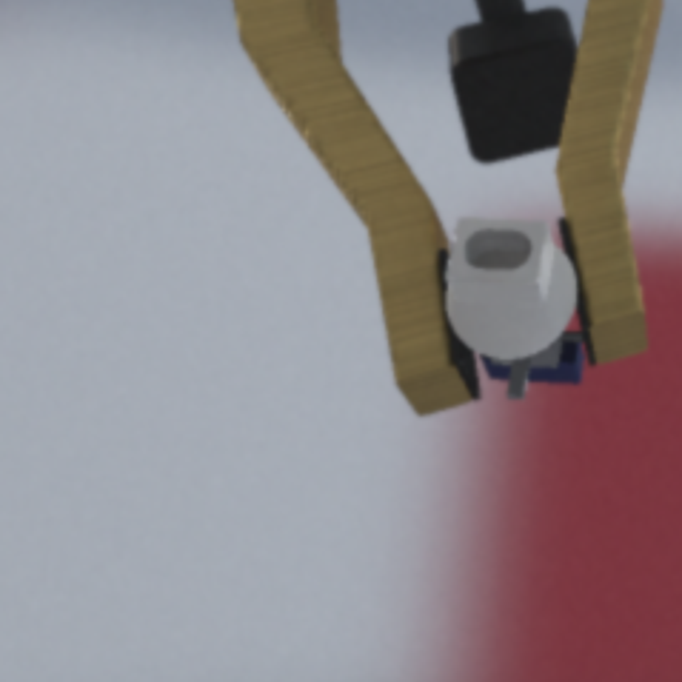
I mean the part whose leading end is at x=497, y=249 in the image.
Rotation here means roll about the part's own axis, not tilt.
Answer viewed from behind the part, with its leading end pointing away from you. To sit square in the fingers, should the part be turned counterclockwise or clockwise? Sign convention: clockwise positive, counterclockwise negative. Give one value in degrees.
19.9
